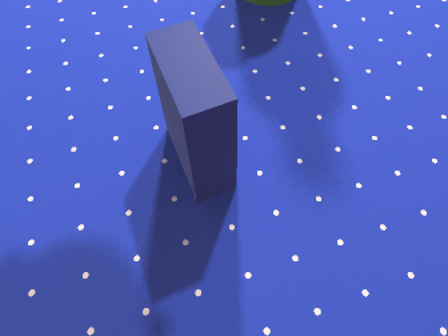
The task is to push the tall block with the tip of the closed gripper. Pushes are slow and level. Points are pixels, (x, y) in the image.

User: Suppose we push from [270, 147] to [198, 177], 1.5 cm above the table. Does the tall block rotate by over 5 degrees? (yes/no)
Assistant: yes
